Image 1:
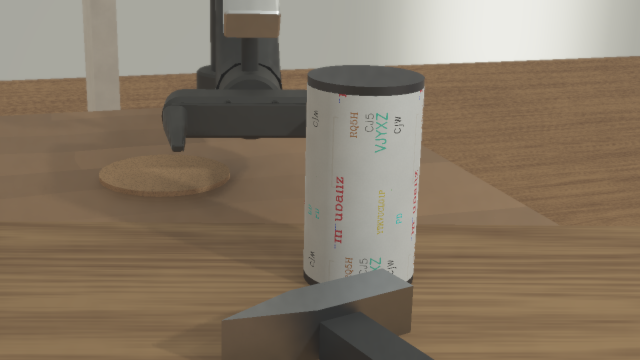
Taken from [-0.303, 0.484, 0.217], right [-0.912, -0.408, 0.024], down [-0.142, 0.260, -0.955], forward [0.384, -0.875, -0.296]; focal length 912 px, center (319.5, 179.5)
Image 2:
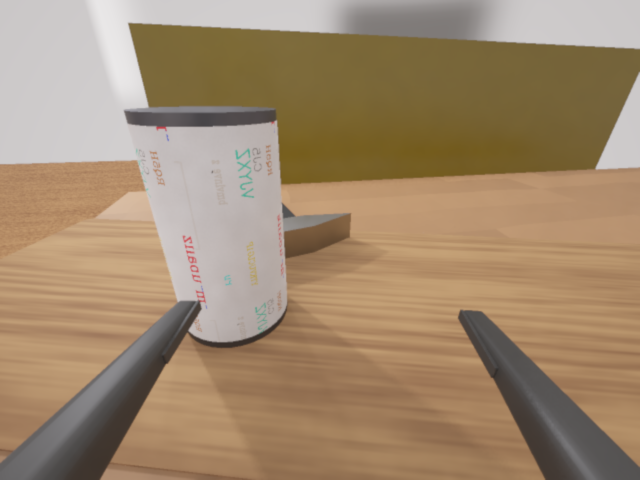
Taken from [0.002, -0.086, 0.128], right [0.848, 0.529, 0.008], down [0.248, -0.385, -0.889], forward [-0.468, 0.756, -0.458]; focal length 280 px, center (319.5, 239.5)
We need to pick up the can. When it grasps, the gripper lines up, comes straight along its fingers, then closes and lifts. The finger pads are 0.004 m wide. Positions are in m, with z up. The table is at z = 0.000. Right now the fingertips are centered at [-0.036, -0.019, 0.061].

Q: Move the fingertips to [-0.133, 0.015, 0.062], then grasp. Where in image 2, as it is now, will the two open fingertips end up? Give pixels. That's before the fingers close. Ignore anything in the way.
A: [145, 215] and [293, 219]

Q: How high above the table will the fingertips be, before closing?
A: 0.062 m

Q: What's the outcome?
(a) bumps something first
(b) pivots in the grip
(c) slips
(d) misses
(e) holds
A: e

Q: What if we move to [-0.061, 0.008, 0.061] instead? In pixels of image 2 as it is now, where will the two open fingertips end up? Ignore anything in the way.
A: [215, 253] and [409, 259]

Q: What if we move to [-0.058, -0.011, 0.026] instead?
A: [199, 336] and [392, 343]

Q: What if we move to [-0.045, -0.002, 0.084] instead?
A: [212, 224] and [454, 230]

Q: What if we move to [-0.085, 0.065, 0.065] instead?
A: [260, 201] and [399, 204]

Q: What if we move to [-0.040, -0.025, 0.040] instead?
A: [191, 350] and [430, 360]

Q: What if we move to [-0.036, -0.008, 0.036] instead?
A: [234, 334] and [448, 343]

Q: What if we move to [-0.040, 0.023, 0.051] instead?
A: [272, 269] and [458, 275]

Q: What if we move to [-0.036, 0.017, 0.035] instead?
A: [273, 304] and [457, 311]
